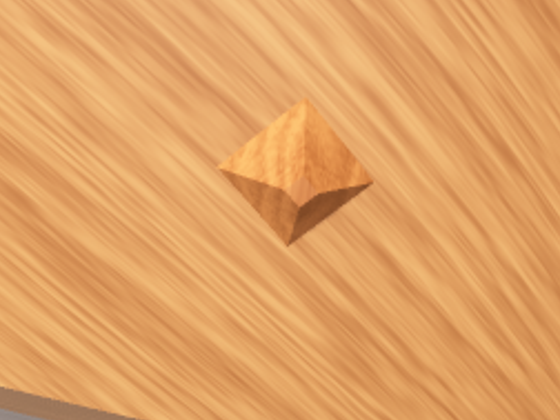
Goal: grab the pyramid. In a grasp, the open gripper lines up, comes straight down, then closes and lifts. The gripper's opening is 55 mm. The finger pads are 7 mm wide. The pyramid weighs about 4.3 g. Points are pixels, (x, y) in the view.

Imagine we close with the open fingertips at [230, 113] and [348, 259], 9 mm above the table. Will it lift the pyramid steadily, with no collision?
No
